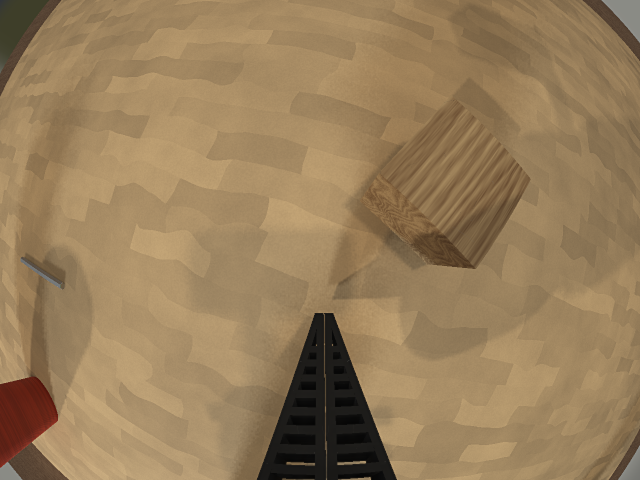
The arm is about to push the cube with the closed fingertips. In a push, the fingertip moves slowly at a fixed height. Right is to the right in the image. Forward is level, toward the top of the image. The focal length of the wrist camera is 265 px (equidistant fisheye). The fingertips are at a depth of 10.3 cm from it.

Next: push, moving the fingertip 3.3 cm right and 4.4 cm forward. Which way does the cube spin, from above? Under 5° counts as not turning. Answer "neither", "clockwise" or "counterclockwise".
clockwise
